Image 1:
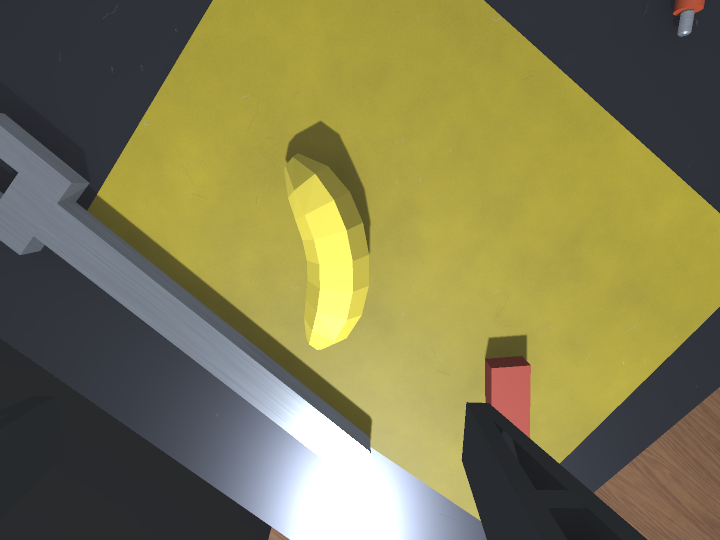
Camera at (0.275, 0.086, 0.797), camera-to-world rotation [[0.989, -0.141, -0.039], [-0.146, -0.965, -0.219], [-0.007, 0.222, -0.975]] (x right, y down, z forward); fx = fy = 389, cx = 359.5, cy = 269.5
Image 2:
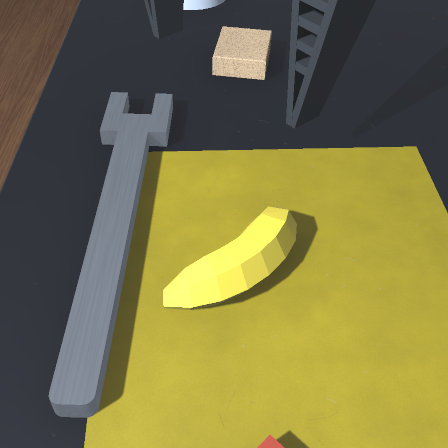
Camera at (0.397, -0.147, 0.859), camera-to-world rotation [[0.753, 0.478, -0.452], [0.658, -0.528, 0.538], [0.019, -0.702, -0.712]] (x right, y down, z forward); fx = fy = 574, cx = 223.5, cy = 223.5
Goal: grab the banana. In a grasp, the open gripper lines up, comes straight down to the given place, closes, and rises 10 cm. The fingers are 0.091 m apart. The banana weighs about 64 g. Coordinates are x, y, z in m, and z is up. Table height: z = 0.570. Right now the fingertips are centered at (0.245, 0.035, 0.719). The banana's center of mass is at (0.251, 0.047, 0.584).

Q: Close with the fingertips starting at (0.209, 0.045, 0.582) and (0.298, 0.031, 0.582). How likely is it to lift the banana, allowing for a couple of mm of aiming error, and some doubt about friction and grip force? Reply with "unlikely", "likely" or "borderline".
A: likely
